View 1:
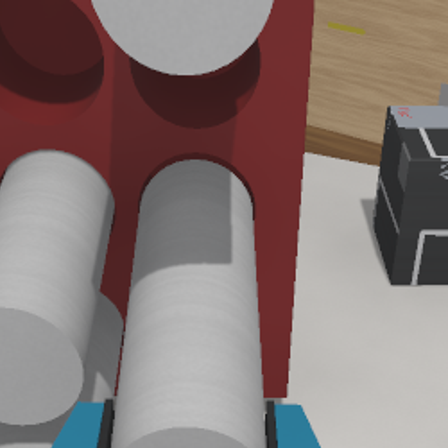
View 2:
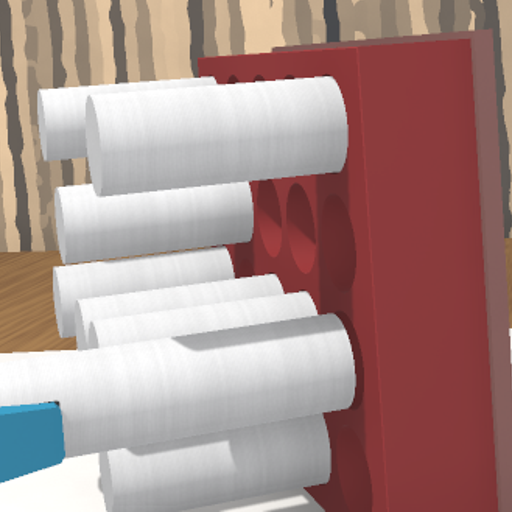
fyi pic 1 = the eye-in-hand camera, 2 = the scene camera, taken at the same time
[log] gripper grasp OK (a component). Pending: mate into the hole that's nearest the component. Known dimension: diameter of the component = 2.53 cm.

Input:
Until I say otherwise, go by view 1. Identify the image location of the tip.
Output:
(196, 215)
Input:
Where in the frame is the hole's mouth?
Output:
(197, 210)
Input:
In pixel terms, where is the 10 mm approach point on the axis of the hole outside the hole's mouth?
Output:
(196, 232)
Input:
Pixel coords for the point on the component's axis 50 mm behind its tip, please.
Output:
(192, 340)
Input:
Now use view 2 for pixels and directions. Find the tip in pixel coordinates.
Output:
(337, 360)
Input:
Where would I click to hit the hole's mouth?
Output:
(345, 359)
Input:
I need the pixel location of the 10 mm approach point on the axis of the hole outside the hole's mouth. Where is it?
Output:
(310, 365)
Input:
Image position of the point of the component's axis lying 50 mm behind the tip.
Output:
(153, 390)
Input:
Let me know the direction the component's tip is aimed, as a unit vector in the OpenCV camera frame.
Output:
[0.95, -0.09, 0.31]
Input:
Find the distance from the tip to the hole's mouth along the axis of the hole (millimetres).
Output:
2.3 mm
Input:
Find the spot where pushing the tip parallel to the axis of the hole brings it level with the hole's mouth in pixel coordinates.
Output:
(345, 359)
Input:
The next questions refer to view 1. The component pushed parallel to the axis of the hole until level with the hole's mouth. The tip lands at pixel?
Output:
(196, 210)
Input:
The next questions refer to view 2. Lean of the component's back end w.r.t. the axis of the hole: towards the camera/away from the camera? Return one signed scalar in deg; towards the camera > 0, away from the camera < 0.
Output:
0
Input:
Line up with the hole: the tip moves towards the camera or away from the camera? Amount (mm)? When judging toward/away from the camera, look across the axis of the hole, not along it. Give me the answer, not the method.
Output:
0.0 mm
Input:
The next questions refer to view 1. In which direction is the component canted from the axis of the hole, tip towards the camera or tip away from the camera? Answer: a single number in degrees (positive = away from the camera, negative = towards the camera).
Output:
0
